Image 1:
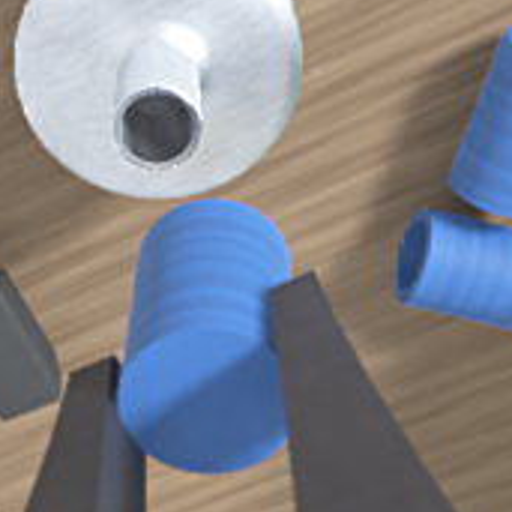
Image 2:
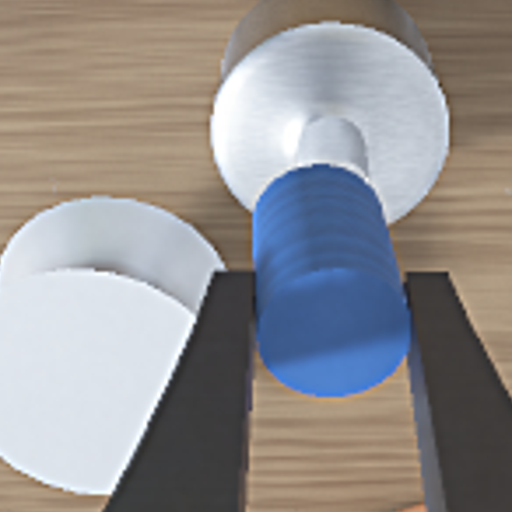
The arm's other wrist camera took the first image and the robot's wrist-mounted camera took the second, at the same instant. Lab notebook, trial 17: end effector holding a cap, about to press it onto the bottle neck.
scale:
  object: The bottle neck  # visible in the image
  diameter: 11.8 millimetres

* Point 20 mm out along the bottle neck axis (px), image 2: (338, 257)
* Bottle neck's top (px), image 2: (334, 193)
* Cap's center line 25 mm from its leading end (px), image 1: (208, 393)
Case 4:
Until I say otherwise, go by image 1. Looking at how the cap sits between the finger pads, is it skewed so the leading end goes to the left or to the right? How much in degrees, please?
Right, 3°
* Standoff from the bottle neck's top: 25.5 mm
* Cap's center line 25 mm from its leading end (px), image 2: (333, 326)
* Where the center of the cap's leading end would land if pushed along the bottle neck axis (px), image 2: (315, 143)
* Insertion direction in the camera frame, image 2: [0.02, -0.51, 0.86]
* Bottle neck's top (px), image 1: (156, 128)
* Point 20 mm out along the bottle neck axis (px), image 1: (155, 194)
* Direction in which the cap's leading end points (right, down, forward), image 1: [0.07, -0.53, 0.84]
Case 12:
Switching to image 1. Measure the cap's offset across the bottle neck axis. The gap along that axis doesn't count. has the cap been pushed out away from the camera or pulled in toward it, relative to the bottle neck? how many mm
pushed out away from the camera, 6.5 mm
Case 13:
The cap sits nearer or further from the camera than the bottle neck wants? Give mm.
Further, 6.5 mm.
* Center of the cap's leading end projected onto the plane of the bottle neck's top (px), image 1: (207, 173)
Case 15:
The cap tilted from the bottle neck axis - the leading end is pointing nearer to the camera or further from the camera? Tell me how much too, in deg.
Nearer, 1°
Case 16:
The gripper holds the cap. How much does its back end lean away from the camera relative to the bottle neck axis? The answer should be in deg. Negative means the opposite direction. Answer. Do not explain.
1
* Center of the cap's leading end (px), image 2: (318, 222)
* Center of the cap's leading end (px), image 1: (213, 265)
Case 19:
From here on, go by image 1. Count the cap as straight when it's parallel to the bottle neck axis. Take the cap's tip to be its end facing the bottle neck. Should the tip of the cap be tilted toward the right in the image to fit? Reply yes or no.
no
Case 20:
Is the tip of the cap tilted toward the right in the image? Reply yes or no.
yes
